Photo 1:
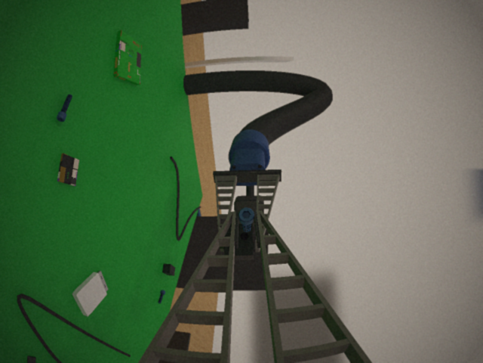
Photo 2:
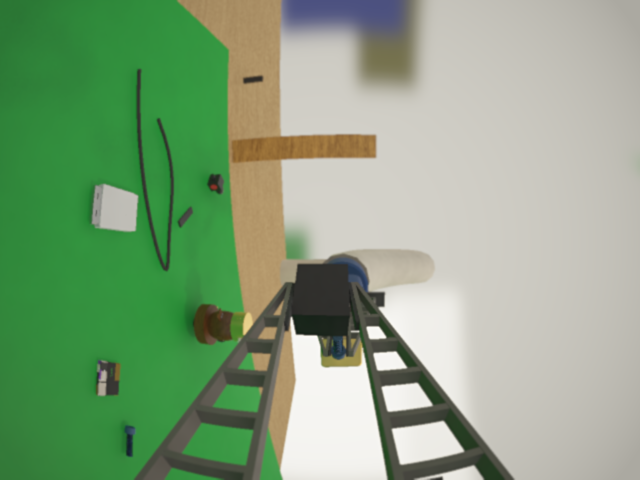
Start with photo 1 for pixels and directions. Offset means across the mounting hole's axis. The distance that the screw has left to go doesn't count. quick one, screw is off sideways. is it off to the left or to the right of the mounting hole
to the right

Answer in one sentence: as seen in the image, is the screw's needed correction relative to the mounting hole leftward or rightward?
Its needed correction is leftward.

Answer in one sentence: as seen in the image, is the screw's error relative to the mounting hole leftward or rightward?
Its error is rightward.

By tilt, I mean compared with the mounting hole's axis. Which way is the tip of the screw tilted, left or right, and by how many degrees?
Left, 2 degrees

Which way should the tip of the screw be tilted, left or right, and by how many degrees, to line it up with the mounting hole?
Right, 2 degrees

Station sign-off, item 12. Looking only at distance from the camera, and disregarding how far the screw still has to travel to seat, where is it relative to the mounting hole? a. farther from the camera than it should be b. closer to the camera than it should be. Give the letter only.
b

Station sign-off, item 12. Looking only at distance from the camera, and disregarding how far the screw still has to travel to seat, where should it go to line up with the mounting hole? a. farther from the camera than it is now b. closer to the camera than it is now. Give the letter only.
a

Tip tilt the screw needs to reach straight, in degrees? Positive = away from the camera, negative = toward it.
-4°

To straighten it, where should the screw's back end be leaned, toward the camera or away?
It should be leaned away from the camera.

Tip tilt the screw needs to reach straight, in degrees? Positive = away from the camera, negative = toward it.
-4°
